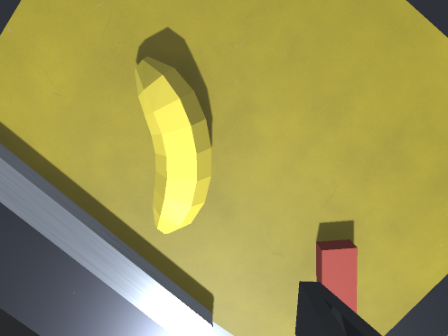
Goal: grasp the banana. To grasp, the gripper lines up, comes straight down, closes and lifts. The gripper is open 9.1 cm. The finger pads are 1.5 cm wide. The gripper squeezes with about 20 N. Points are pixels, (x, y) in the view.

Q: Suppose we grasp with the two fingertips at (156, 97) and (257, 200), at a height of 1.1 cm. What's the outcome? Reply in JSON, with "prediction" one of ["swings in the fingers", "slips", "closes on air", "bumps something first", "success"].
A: {"prediction": "bumps something first"}
